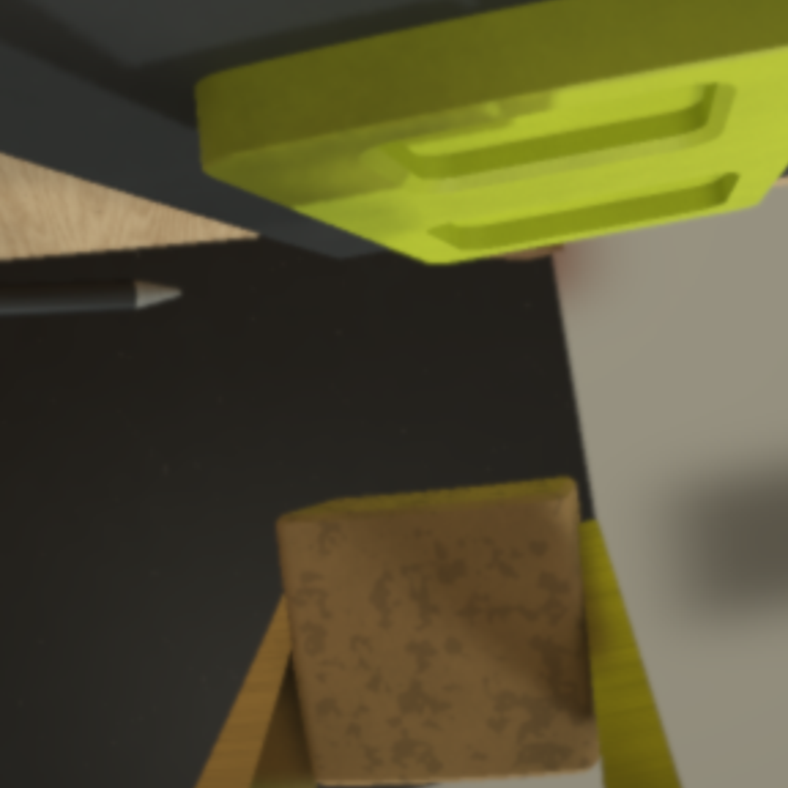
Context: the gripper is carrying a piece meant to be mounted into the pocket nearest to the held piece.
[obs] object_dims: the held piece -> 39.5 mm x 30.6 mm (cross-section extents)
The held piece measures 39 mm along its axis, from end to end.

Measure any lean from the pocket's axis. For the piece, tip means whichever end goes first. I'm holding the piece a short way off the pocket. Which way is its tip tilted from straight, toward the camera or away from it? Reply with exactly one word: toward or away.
away
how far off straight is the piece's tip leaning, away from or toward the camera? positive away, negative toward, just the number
+3°
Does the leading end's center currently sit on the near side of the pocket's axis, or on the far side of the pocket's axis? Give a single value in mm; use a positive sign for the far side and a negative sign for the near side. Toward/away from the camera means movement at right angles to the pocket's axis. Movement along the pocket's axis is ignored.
8.2
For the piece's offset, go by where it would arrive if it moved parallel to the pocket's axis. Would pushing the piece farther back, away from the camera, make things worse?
Yes
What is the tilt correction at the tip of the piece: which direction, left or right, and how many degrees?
Left, 2°
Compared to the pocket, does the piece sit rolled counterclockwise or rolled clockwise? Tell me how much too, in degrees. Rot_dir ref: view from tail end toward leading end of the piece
2° clockwise
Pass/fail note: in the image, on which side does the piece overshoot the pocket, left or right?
Left
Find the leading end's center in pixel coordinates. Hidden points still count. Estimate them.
(434, 497)
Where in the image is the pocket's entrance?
(555, 146)
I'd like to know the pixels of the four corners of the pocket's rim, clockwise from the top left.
(363, 151), (725, 82), (707, 142), (427, 195)
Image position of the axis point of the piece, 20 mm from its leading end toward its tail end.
(450, 630)
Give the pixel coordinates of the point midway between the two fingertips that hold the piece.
(449, 566)
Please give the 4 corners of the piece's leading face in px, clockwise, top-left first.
(278, 516), (337, 499), (569, 476), (558, 491)
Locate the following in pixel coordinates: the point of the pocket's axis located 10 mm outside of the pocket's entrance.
(567, 215)
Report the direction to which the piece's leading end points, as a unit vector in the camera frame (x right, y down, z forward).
[-0.12, -0.97, 0.23]
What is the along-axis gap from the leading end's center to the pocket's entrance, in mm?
46.4
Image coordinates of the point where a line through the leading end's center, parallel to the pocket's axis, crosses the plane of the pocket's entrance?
(386, 184)
